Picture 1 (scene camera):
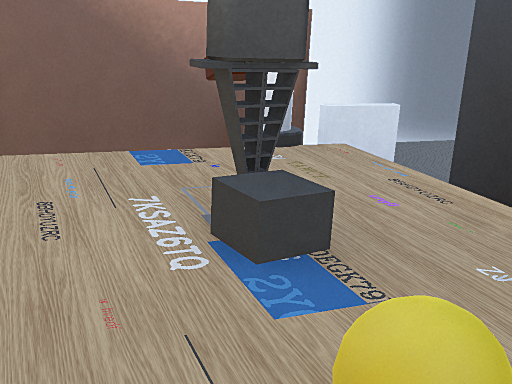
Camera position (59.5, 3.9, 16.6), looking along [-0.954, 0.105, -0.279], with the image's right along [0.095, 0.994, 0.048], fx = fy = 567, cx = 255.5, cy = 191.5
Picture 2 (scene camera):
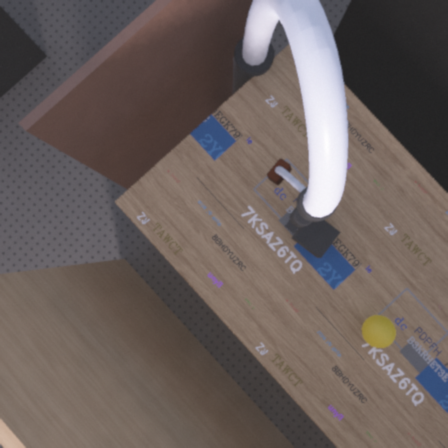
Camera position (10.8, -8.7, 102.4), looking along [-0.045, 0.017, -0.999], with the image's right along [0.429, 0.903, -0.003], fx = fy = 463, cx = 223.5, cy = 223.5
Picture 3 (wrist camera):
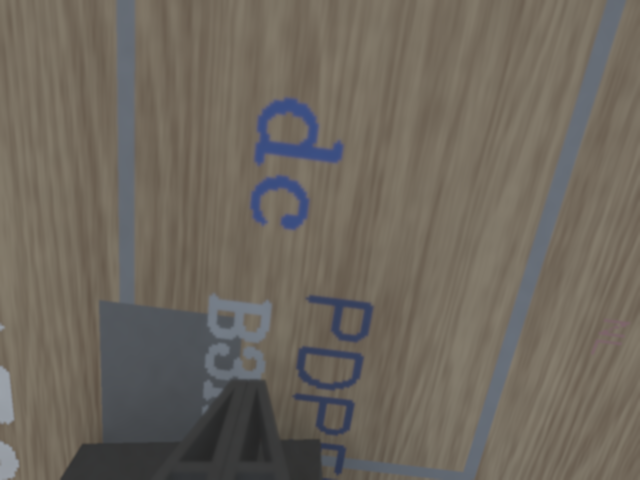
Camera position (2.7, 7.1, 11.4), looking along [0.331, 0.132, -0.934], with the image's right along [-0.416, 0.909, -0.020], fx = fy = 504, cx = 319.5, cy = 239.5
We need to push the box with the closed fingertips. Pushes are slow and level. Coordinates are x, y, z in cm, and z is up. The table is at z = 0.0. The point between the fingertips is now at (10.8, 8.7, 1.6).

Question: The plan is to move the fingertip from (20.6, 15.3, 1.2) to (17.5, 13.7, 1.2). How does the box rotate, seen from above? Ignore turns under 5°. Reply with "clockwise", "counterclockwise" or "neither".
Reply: counterclockwise
